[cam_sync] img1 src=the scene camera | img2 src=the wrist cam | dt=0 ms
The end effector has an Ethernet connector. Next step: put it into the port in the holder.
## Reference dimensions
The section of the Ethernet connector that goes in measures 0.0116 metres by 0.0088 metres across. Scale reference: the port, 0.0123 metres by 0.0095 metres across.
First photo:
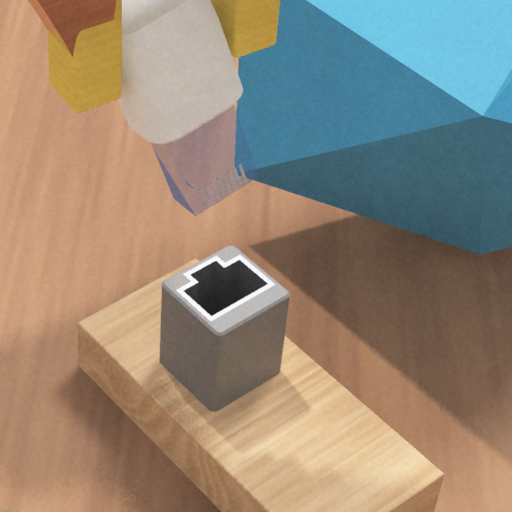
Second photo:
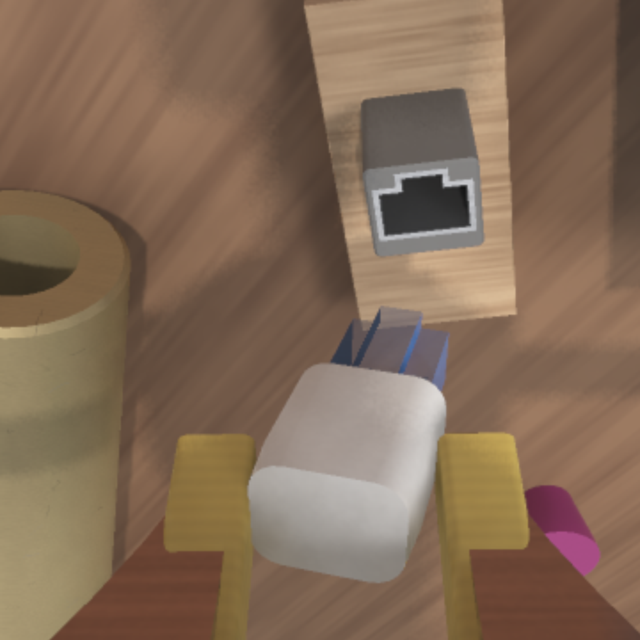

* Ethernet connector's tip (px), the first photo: [216, 188]
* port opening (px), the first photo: [225, 287]
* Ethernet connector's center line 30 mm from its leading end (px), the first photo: [153, 22]
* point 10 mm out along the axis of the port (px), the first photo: [229, 243]
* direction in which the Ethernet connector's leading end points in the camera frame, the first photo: [0.36, 0.74, 0.57]
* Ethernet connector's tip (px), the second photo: [399, 348]
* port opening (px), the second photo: [425, 210]
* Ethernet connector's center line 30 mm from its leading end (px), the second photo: [335, 502]
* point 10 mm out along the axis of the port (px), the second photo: [430, 255]
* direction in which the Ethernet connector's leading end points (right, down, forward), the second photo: [0.23, -0.41, 0.88]
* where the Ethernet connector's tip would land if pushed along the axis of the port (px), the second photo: [391, 222]
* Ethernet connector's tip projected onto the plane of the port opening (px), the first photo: [208, 305]

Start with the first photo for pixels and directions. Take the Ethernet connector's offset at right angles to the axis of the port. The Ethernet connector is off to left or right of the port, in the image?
Left

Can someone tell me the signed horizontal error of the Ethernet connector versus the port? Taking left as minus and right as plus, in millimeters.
-3 mm

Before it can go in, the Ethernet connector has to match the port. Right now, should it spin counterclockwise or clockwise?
counterclockwise

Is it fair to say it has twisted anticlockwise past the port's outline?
No

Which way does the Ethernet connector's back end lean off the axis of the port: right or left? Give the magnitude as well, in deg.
left, 20°

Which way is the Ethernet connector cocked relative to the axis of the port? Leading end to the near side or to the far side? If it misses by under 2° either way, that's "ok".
near side

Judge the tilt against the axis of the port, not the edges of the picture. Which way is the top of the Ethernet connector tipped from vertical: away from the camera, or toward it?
away

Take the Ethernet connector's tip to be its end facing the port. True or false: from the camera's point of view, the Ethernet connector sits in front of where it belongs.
True

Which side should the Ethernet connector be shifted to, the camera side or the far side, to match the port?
The far side, 4 mm.

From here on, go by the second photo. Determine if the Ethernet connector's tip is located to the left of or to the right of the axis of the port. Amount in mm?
left, 5 mm

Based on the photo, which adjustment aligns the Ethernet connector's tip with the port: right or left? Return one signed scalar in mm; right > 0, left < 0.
5

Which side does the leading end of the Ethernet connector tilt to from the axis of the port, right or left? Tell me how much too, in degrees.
right, 13°
